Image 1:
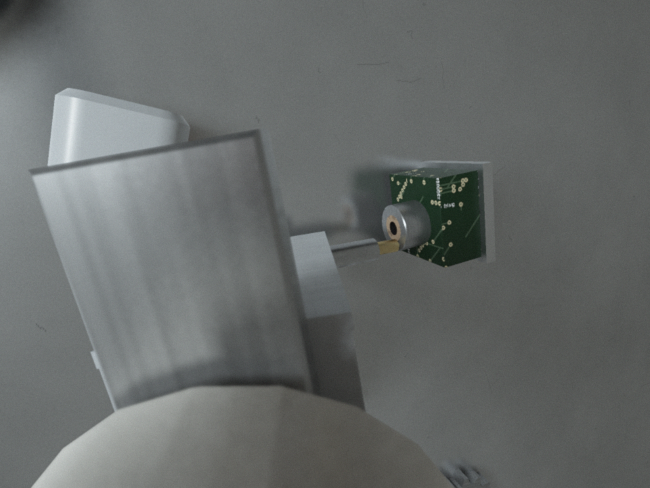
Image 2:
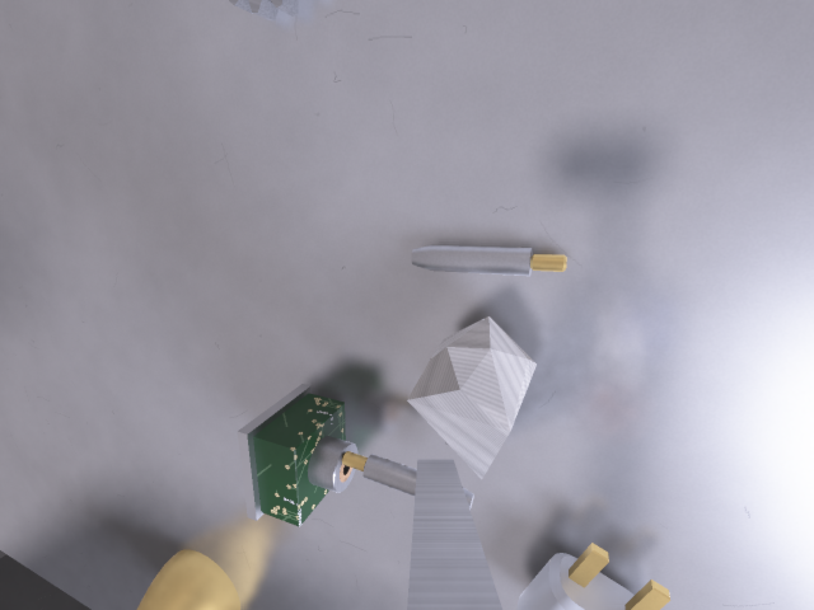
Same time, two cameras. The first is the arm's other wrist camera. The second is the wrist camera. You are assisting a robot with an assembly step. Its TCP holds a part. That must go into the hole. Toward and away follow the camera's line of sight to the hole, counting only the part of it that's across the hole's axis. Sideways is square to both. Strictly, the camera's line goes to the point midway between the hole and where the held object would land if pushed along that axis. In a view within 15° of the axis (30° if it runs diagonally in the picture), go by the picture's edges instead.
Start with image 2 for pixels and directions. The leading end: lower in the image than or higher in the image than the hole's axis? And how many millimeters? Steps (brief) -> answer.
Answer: Leading end at (344, 457), hole at (346, 467)
Gap along the axis ≈ 0.3 mm
Pushed straight in, it lands at (343, 456)
Its miss has a component of 9.4 px toward the top of the picture
Scale that way ≈ 2.65 px/mm
Offset = 9.4 / 2.65 = 3.5 mm
Answer: 3.5 mm higher

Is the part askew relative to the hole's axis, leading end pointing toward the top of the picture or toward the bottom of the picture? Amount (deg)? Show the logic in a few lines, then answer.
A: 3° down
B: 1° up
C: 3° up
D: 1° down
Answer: Leading end at (344, 457)
50 mm back along its center line: (465, 500)
If it were straight, that would be at (465, 493)
The difference has a component of 6.6 px toward the bottom of the picture
At about 2.98 px/mm, that's 6.6 / 2.98 = 2.2 mm
Its tail end leans asin(2.2 / 50) = 3° that way, so its leading end points toward the top of the picture
Answer: C

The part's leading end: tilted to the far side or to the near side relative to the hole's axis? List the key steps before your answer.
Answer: If it were straight, the part would be seen about 66° from end-on
It's seen about 68° from end-on
Its tail end leans 68 - 66 = 2° to the far side, so its leading end points to the near side
Answer: near side

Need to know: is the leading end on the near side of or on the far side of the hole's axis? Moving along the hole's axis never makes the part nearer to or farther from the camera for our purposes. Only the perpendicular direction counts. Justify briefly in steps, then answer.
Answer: Image 2: leading end at (344, 457), hole at (346, 467)
Image 1: leading end at (397, 245), hole at (393, 228)
Let g be the gap along the axis, d the offset away from image 2's camera, and s the offset downward in image 2
s ≈ -3.6 mm
In image 2 it looks -2.3 mm out along the axis: 0.92 g + 0.4 d = -2.3
In image 1 it looks 7.3 mm across the axis (down is positive): -0.86 d - 0.52 s = 7.3
Solving: g = 0.2 mm, d = -6.3 mm
Answer: near side
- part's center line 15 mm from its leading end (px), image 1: (365, 250)
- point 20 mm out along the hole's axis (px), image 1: (351, 238)
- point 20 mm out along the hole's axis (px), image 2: (391, 481)
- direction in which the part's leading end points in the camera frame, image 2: [-0.92, -0.20, 0.32]
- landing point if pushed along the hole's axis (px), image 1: (397, 244)
